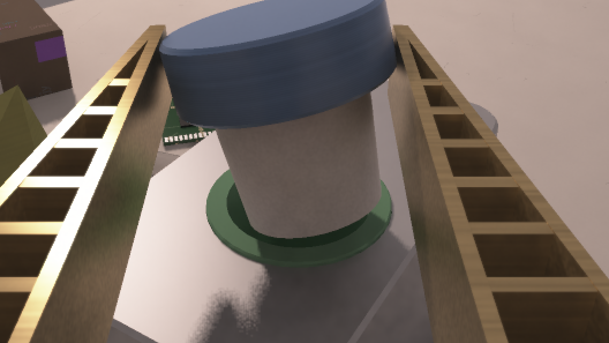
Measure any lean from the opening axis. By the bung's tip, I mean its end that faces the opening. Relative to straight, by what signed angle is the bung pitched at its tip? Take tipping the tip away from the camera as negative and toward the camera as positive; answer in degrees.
+12°
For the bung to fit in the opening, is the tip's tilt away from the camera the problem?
No
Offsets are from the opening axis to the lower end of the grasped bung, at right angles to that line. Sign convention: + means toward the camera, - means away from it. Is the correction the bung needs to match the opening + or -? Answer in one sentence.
The correction is -.
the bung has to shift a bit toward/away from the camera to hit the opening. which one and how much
away, 9.7 mm
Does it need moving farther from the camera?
Yes.
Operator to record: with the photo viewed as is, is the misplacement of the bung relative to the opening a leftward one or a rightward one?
Rightward
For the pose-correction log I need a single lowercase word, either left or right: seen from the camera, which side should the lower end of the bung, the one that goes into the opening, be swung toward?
left
